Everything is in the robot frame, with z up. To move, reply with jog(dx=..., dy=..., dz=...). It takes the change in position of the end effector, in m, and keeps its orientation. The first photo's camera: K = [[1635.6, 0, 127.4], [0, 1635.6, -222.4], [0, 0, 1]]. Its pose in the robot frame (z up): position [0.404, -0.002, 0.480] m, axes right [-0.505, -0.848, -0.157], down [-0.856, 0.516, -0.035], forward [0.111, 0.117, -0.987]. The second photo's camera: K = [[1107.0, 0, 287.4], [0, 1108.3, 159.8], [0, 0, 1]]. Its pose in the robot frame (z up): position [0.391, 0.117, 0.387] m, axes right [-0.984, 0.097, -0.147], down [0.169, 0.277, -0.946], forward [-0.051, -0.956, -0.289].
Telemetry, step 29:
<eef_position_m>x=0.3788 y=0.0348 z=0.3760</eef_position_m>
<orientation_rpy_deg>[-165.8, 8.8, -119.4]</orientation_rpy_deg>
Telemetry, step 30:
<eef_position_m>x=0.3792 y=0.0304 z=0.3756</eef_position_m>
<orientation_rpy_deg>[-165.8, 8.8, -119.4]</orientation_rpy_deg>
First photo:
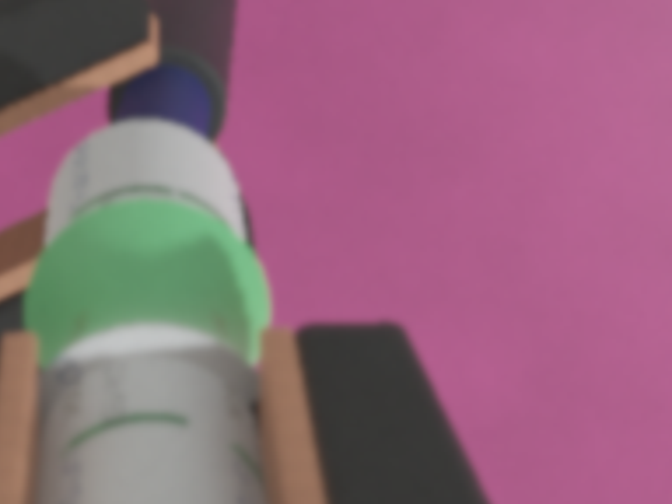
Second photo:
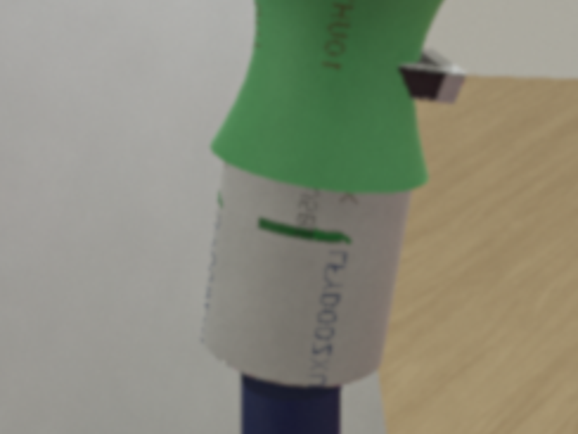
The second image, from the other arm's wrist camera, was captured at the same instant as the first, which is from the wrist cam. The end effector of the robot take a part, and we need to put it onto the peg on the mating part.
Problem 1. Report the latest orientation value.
[-165.8, 8.8, -119.4]
